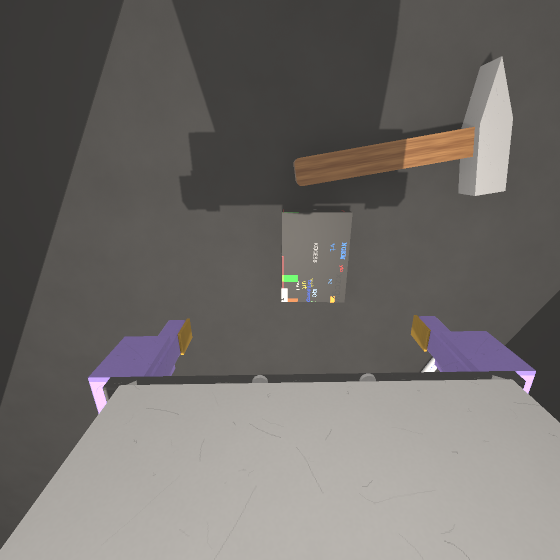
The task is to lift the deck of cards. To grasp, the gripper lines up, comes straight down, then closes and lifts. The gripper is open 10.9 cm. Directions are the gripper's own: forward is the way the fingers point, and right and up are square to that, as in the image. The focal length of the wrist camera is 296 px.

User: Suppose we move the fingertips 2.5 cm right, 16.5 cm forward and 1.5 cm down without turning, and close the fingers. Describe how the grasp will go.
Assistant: It's held firmly, and lifts cleanly.
